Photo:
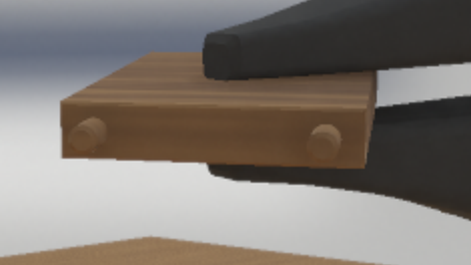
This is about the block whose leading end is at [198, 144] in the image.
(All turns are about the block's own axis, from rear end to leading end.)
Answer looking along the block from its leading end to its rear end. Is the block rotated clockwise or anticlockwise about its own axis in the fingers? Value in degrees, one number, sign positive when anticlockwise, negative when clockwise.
-2

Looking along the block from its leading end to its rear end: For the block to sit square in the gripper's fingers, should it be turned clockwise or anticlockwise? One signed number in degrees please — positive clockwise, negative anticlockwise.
-2

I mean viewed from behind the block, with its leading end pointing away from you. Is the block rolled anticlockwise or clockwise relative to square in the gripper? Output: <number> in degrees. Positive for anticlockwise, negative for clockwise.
2
